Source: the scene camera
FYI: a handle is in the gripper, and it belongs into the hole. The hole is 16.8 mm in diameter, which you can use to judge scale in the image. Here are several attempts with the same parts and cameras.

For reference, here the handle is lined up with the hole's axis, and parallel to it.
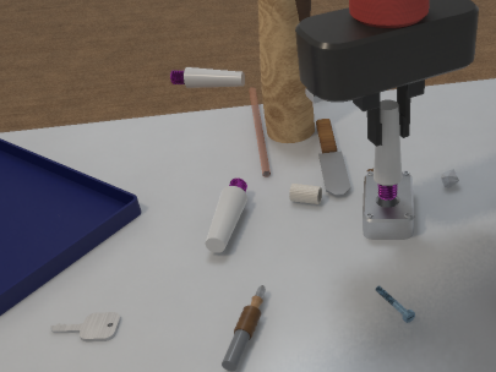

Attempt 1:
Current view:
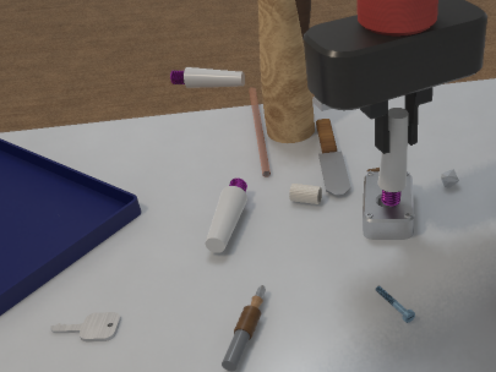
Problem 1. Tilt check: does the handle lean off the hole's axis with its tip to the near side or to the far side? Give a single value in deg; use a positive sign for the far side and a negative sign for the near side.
+2
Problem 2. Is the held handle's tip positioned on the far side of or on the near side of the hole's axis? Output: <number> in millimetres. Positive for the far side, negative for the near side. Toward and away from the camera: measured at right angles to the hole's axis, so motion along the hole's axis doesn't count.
-4
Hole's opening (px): (387, 200)

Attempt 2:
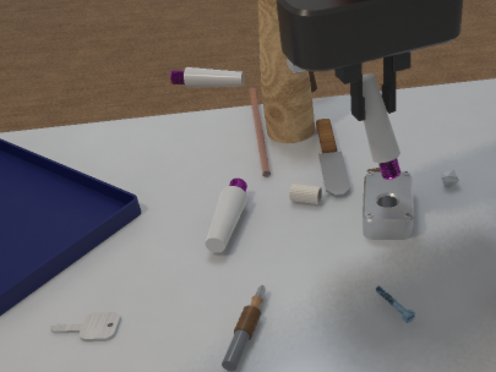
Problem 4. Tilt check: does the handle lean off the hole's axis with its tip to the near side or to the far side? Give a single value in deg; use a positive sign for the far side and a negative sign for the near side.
-8
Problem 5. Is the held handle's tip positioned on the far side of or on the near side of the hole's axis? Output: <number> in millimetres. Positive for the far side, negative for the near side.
0
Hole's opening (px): (387, 200)

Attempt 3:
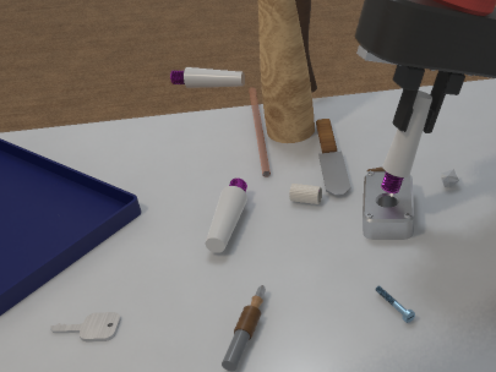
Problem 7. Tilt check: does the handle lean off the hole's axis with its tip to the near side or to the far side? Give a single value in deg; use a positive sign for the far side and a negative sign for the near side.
-10
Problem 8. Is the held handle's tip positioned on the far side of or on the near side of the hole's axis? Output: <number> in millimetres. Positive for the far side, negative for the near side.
-1
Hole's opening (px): (387, 200)

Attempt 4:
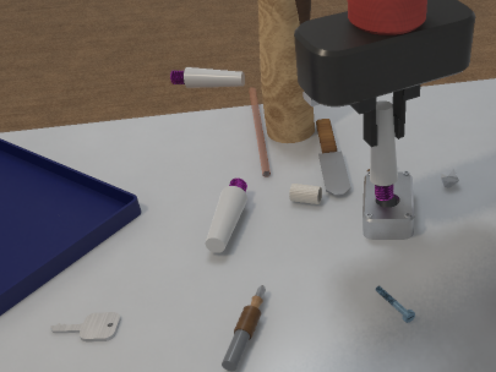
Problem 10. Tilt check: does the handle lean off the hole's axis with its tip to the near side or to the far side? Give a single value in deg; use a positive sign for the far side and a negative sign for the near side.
-2
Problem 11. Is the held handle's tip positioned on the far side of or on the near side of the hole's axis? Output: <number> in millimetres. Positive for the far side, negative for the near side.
+5
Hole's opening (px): (387, 200)

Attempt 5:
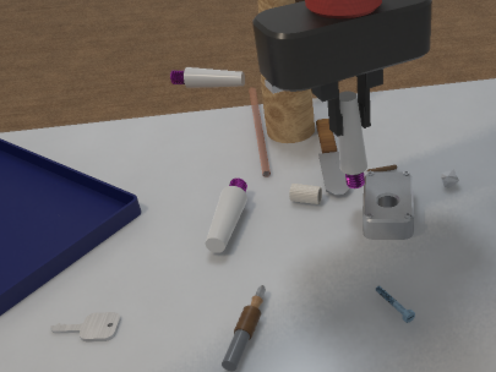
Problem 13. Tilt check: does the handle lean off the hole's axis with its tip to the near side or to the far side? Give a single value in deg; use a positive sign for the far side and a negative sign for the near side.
+2
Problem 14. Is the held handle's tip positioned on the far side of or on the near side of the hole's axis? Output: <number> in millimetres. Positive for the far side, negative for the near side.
+17
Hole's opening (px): (387, 200)
